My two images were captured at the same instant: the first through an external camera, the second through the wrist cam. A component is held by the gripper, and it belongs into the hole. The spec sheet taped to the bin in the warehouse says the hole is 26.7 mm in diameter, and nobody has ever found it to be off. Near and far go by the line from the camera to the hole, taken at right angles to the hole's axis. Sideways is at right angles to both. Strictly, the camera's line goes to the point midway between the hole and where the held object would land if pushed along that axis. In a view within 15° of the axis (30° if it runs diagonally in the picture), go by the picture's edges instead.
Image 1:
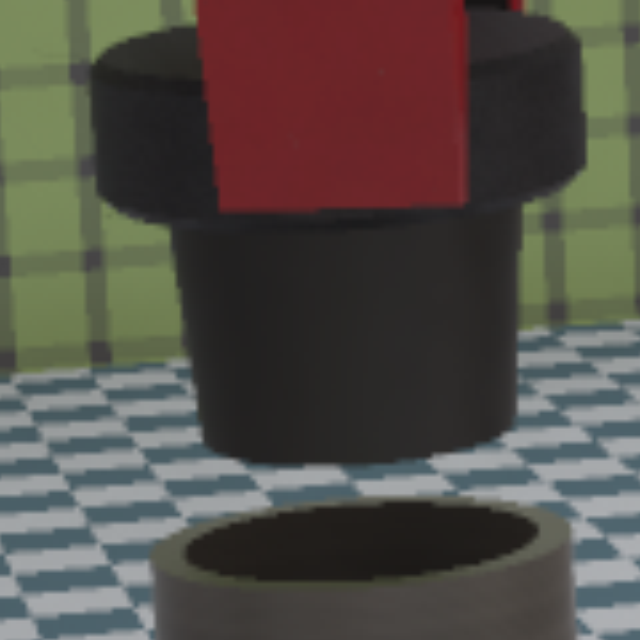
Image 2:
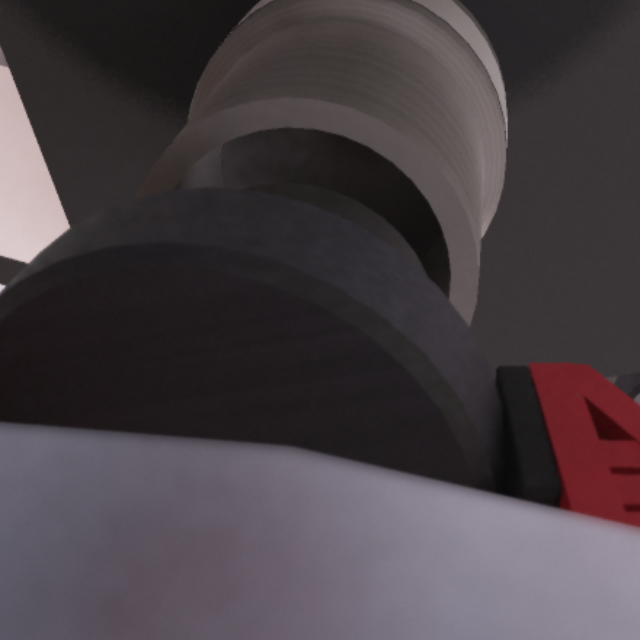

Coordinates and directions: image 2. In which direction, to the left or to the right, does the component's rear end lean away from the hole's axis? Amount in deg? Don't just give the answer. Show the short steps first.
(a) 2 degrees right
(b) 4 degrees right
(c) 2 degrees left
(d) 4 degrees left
Leading end at [297, 319]
10 mm back along its center line: [271, 376]
If it were straight, that would be at [276, 376]
The difference has a component of 5.3 px to the left
At about 13.23 px/mm, that's 5.3 / 13.23 = 0.4 mm
Its rear end leans asin(0.4 / 10) = 2° that way, so its leading end points to the right
Answer: c
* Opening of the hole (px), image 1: [361, 540]
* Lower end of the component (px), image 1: [359, 428]
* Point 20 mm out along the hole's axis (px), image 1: [345, 278]
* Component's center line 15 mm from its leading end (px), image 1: [346, 232]
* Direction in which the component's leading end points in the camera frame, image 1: [0.05, 0.98, 0.19]
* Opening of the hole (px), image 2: [301, 275]
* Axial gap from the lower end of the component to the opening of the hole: 8.4 mm
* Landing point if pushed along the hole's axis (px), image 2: [311, 278]
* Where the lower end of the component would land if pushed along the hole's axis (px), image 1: [365, 537]
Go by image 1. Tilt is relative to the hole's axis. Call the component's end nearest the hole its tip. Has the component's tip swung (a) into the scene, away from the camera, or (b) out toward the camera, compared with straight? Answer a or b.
a
